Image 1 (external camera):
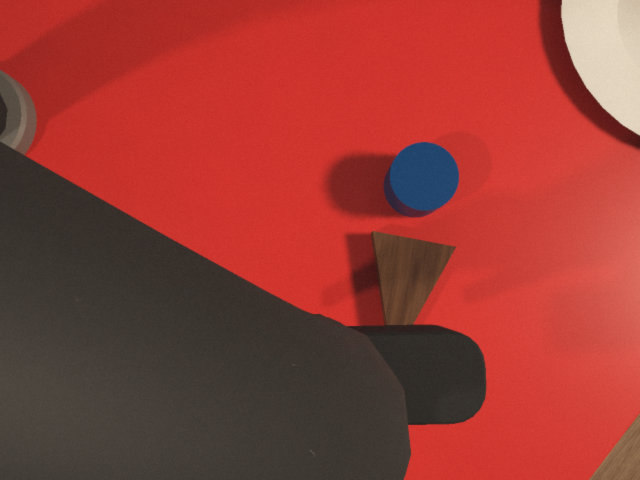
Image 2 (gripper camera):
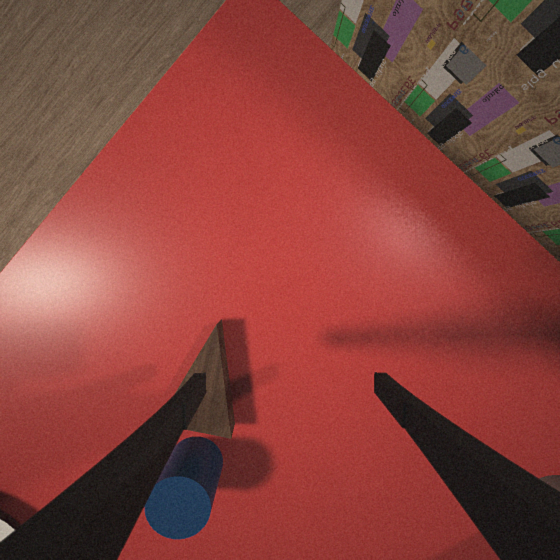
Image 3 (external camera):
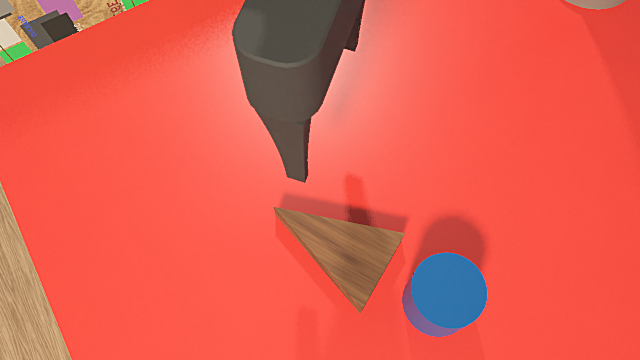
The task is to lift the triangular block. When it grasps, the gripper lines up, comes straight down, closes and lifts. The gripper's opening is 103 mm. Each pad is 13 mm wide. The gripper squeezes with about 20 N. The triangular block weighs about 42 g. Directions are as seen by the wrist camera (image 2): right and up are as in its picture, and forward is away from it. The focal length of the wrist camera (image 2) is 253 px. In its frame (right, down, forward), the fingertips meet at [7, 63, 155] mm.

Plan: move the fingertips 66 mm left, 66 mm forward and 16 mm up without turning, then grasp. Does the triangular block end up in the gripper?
Yes

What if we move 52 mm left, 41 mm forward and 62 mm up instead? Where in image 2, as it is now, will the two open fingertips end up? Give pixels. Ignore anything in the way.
[155, 280] and [288, 281]

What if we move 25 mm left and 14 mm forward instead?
[174, 374] and [328, 373]
